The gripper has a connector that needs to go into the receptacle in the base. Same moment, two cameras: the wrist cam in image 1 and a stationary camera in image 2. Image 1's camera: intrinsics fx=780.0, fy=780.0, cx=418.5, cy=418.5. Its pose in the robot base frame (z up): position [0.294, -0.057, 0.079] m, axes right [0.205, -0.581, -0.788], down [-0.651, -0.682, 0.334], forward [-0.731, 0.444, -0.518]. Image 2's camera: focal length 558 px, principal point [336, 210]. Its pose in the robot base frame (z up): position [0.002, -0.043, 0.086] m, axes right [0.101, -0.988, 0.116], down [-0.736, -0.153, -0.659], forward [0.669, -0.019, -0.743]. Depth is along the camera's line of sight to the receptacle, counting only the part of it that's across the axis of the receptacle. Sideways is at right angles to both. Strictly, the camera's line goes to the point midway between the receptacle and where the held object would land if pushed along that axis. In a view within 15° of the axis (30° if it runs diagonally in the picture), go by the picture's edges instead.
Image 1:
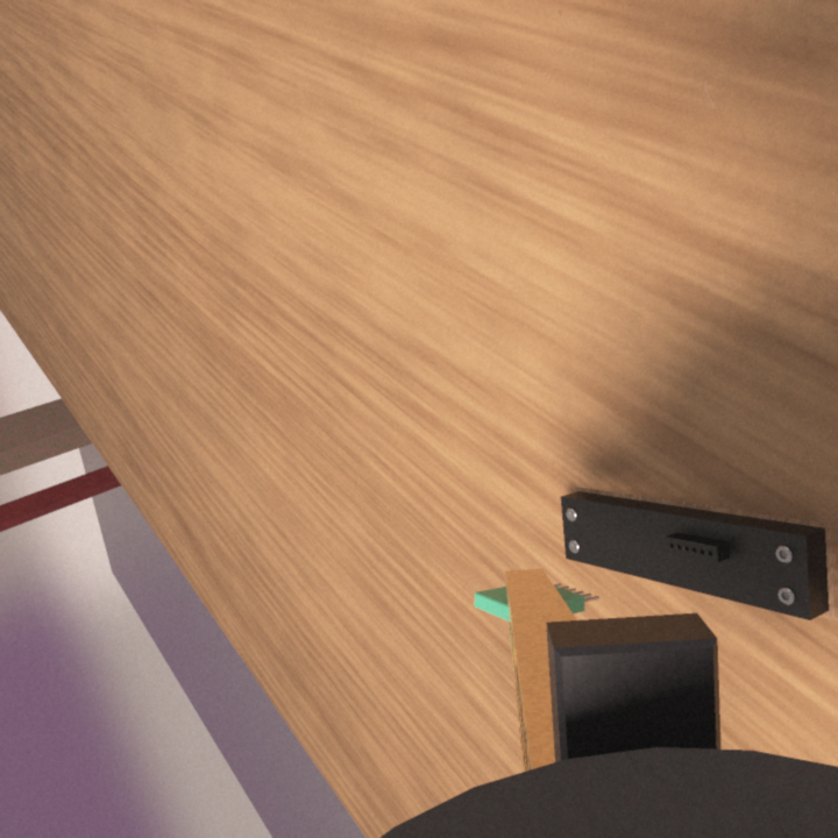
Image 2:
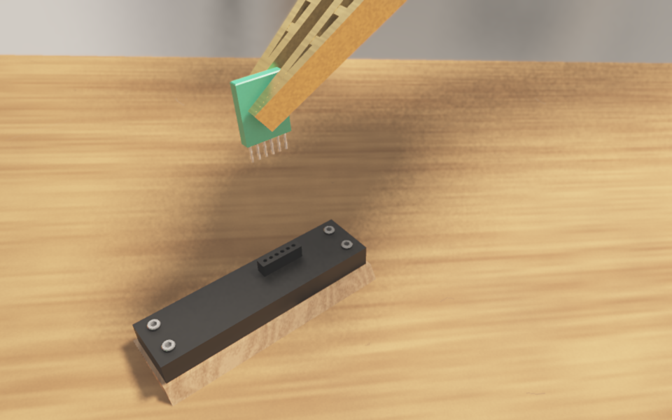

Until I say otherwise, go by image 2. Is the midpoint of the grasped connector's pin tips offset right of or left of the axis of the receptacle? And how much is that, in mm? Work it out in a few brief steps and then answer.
Tip at [269, 154], receptacle at [279, 252]
Gap along the axis ≈ 43.6 mm
Pushed straight in, it lands at [279, 252]
Its miss has a component of 0.1 px left
Scale that way ≈ 2.71 px/mm
Offset = 0.1 / 2.71 = 0.0 mm
So: 0.0 mm

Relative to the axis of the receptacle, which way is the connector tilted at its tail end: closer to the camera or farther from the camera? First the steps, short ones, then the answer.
If it were straight, the connector would be seen about 56° from end-on
It's seen about 62° from end-on
Its tail end leans 62 - 56 = 6° farther from the camera, so its tip points closer to the camera
So: farther

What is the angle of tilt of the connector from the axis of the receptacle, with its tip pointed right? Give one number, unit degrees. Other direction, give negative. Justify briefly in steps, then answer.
Tip at [269, 154]
20 mm back along its center line: [260, 96]
If it were straight, that would be at [264, 99]
The difference has a component of 3.8 px left
At about 3.36 px/mm, that's 3.8 / 3.36 = 1.1 mm
Its tail end leans asin(1.1 / 20) = 3° that way, so its tip points right
So: +3
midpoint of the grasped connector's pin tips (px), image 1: [578, 591]
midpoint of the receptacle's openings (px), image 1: [690, 549]
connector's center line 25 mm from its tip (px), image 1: [501, 607]
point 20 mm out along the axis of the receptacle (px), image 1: [642, 567]
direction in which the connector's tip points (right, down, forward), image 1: [0.83, -0.03, 0.56]
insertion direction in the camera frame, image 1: [0.82, -0.15, 0.55]
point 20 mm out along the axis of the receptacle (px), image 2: [275, 211]
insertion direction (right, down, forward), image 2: [0.01, 0.77, 0.64]
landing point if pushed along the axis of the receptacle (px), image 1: [689, 549]

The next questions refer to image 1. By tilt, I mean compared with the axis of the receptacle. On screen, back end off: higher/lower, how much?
Higher, 6°

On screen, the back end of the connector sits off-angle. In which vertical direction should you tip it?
Down
